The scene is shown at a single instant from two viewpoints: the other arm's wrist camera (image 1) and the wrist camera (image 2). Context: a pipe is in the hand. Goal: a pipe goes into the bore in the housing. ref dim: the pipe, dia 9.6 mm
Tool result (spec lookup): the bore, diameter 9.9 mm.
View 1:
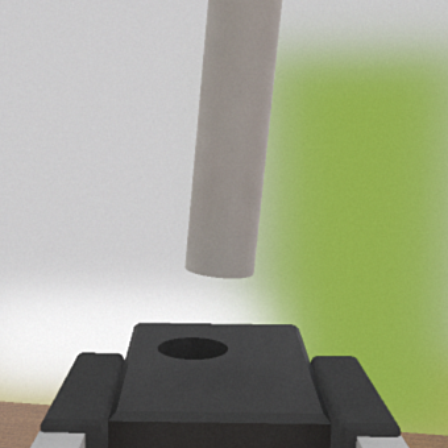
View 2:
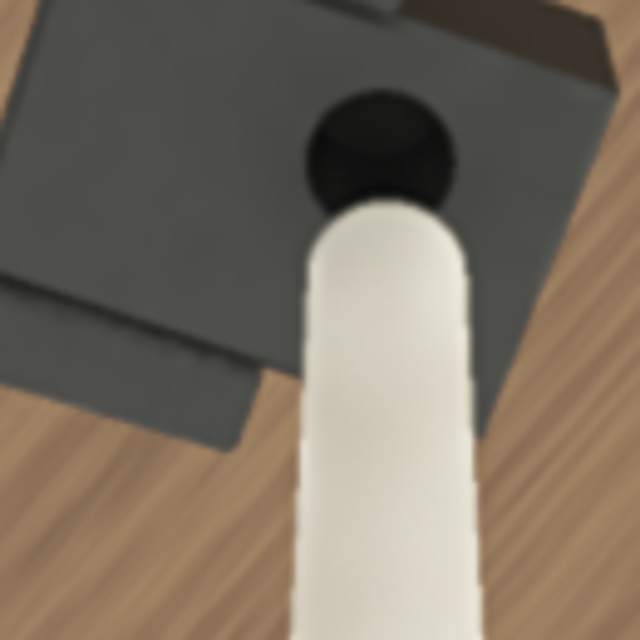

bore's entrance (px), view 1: (192, 348)
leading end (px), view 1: (219, 270)
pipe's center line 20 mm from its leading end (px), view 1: (233, 124)
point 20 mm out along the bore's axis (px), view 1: (195, 206)
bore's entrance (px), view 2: (380, 163)
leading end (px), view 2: (386, 275)
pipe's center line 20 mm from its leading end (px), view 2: (386, 416)
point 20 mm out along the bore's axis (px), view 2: (383, 266)
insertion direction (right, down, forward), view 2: [-0.01, -0.46, 0.89]
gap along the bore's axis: 10.8 mm
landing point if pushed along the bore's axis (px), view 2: (385, 220)
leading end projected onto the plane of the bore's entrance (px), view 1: (217, 345)

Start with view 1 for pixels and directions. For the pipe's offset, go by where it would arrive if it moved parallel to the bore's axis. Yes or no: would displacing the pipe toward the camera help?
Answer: Yes

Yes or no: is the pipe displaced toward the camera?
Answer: No

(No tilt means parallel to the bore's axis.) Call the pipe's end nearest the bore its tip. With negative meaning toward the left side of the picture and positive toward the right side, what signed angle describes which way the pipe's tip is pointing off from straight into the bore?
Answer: -4°

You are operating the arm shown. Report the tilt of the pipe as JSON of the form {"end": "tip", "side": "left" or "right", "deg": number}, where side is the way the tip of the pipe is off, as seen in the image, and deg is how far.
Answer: {"end": "tip", "side": "left", "deg": 4}

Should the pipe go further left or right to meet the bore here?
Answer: left

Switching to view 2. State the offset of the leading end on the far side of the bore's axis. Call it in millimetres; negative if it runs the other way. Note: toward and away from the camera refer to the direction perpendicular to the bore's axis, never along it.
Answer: 3.8

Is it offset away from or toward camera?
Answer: Away
